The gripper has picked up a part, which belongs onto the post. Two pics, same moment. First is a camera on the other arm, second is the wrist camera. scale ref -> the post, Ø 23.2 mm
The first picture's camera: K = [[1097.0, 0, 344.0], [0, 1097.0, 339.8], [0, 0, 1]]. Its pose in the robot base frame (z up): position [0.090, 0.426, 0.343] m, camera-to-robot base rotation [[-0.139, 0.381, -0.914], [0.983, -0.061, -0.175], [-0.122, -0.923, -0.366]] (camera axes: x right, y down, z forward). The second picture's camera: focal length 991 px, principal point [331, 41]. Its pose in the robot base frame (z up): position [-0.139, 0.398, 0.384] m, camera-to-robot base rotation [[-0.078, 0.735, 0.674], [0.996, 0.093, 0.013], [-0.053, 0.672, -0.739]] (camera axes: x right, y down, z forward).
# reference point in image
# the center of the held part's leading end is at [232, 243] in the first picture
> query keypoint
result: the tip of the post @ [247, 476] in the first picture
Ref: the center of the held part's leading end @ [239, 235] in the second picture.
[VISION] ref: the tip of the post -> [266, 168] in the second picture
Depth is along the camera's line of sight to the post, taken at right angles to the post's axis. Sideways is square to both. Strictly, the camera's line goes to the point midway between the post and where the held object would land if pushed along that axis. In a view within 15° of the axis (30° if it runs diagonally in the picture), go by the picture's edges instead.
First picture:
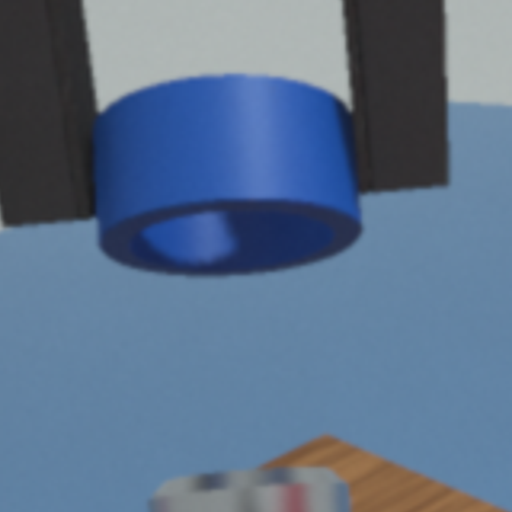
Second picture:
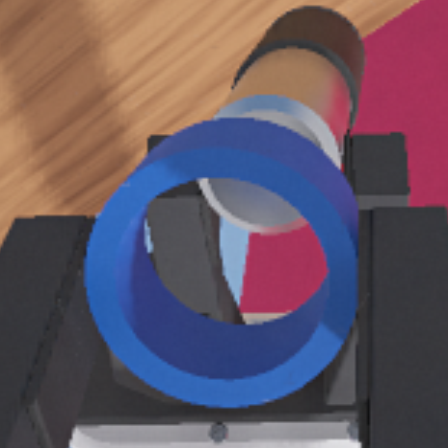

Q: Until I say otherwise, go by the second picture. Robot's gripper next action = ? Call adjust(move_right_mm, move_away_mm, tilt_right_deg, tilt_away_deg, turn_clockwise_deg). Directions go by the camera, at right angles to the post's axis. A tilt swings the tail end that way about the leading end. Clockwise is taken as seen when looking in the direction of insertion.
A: adjust(-0.1, -0.3, 0, 0, 0)
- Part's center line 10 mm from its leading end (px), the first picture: [227, 164]
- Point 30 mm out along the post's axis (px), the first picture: [231, 229]
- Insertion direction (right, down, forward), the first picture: [0.08, 0.98, -0.19]
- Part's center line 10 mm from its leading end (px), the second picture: [227, 265]
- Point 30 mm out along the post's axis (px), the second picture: [237, 238]
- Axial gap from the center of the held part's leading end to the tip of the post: 28 mm
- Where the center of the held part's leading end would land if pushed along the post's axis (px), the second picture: [266, 170]
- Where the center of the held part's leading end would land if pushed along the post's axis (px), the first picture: [247, 476]
